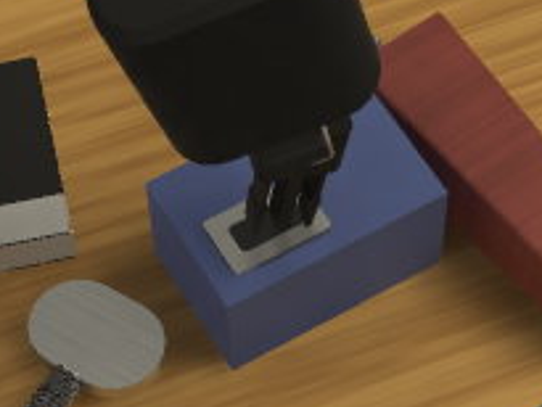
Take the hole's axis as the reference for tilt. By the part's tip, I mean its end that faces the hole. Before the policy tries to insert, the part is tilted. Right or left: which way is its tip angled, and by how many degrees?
Left, 9 degrees
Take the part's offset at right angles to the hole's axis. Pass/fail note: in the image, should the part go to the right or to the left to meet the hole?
To the left
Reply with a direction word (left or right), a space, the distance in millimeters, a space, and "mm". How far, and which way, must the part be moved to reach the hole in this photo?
left 2.8 mm
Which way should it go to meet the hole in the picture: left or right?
Left
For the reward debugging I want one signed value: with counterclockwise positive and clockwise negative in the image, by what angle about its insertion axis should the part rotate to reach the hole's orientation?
15°
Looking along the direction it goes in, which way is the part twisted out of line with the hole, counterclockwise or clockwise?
It's twisted 15° clockwise out of line.
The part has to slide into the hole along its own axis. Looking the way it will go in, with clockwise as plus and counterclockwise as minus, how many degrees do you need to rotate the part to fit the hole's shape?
-15°
